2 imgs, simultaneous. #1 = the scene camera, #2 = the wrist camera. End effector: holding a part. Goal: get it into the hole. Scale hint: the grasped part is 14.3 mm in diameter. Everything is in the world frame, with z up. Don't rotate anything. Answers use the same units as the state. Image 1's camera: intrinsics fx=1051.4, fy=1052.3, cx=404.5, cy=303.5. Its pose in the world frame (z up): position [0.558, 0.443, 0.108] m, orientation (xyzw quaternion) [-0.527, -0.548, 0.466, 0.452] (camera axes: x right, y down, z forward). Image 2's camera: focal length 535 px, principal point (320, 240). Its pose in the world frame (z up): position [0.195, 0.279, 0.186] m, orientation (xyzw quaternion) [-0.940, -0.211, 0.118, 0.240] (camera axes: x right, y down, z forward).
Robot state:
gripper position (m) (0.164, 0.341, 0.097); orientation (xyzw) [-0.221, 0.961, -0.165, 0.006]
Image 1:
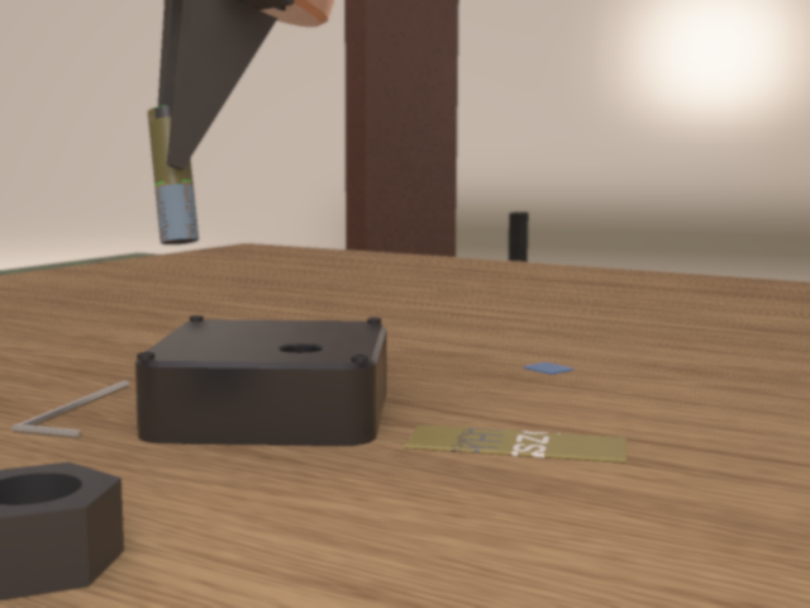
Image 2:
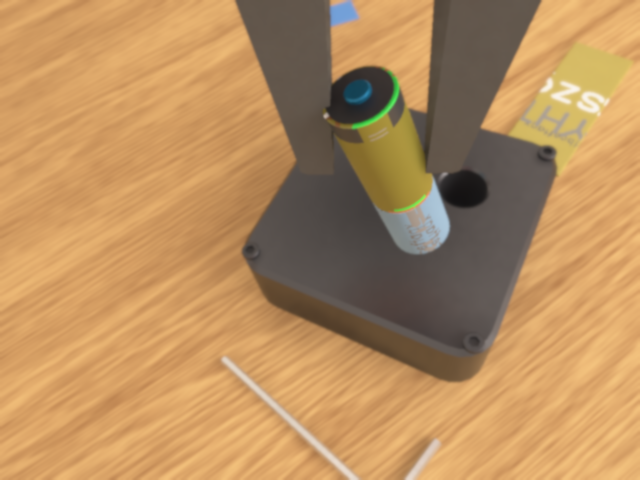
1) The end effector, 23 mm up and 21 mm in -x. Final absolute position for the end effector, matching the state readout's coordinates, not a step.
(0.143, 0.341, 0.120)
